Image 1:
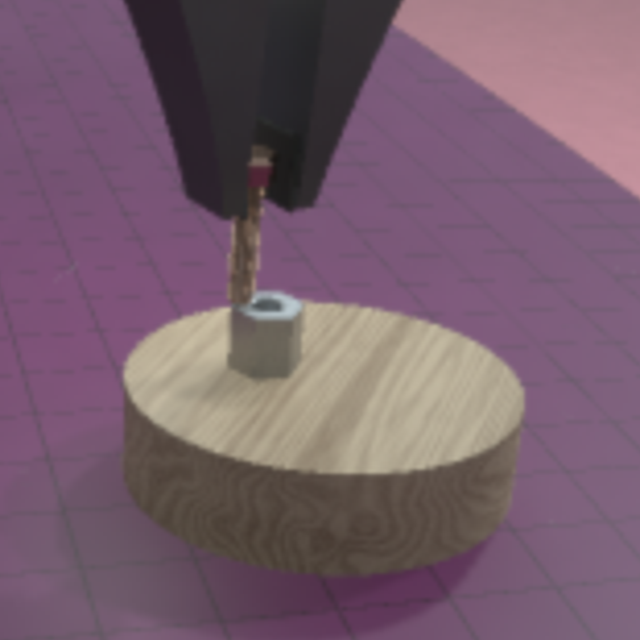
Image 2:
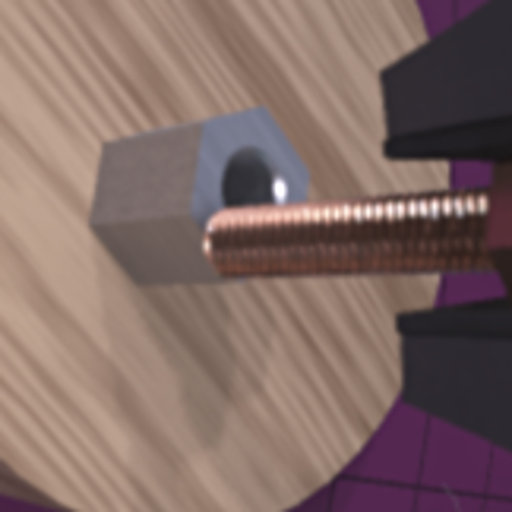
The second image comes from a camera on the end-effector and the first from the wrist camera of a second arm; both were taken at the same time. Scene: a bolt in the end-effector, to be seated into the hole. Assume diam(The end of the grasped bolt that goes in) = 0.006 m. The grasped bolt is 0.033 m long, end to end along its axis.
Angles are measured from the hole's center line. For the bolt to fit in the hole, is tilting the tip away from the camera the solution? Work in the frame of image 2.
Yes
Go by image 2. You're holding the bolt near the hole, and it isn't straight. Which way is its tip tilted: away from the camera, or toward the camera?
toward
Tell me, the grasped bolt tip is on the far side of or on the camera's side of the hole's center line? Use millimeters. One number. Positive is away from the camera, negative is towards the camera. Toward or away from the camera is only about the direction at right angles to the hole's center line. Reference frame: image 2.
-4
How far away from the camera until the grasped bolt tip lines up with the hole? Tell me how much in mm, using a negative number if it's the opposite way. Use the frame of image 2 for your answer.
4
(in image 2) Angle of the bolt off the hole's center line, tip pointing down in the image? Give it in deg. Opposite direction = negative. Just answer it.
-0.7
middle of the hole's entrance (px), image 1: (267, 304)
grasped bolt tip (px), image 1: (240, 299)
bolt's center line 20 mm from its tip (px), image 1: (247, 212)
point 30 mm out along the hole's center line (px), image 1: (276, 168)
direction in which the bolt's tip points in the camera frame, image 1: [-0.10, 0.83, 0.55]
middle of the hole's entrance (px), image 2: (253, 192)
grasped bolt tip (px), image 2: (226, 244)
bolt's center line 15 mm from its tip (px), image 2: (374, 235)
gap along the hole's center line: 0 mm
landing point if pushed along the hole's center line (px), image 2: (224, 244)
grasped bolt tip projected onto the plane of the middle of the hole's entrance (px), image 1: (240, 300)
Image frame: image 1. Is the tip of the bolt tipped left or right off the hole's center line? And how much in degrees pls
1.4° left
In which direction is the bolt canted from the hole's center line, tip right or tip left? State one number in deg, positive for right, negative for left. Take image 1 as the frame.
-1.4
